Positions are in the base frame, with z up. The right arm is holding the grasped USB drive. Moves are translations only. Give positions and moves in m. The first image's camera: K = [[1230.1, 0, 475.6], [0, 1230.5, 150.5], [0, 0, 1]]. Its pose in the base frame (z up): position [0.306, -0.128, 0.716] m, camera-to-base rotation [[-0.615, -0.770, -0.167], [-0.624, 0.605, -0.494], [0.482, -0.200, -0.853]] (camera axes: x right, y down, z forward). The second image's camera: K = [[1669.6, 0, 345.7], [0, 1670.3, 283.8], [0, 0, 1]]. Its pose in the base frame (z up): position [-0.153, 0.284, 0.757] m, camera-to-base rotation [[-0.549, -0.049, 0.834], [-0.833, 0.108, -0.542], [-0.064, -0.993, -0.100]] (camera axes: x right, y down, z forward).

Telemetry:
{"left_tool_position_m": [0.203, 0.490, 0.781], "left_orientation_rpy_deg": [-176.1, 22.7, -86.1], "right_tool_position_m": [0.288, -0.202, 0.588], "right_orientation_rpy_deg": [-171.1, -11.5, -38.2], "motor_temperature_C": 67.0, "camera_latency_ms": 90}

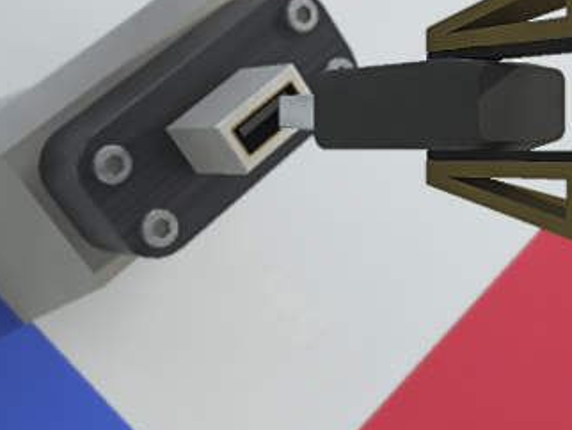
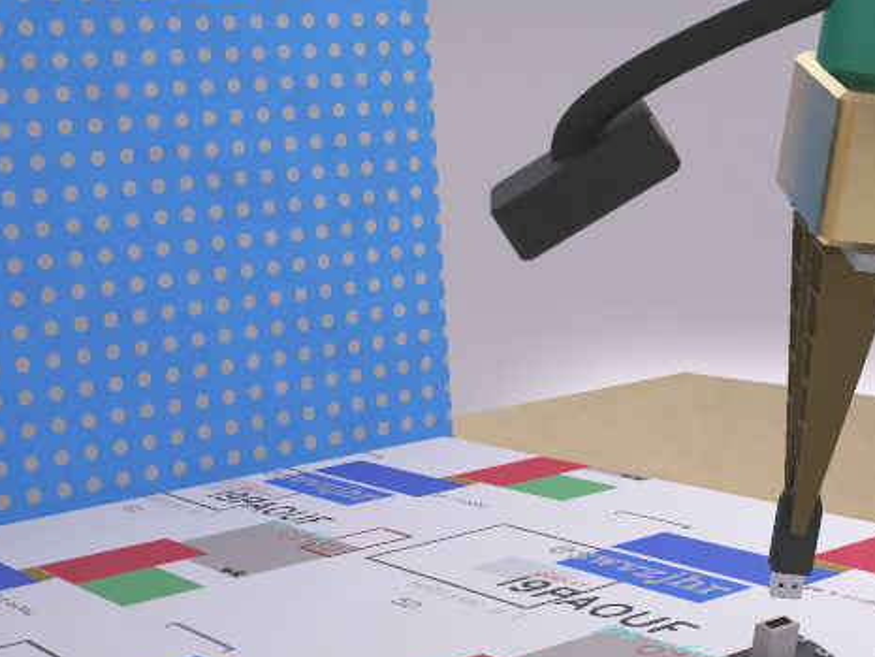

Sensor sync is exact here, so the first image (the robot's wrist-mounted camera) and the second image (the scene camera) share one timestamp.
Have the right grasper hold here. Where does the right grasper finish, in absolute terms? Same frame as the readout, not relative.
[0.288, -0.202, 0.588]
